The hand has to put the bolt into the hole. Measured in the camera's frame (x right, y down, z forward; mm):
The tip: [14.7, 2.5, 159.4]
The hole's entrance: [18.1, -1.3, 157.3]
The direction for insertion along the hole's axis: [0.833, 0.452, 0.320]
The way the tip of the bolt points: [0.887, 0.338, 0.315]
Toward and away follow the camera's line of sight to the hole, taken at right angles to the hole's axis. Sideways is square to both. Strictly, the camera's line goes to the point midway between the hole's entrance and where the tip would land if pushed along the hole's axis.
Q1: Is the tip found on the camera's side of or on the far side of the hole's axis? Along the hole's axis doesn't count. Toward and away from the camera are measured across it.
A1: Far side

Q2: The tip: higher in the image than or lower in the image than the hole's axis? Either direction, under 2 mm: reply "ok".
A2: Lower

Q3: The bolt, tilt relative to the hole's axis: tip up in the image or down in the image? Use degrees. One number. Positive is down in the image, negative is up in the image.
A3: -7
